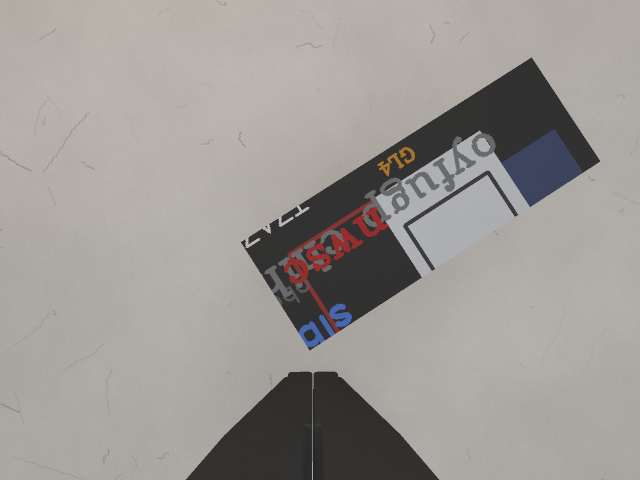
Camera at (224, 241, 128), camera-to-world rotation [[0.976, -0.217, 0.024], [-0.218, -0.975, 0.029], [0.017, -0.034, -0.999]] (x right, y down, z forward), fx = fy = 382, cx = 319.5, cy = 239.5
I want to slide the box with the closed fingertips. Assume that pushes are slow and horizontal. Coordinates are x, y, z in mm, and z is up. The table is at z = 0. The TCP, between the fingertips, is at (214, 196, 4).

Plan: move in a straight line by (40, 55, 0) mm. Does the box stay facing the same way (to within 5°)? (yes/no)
no
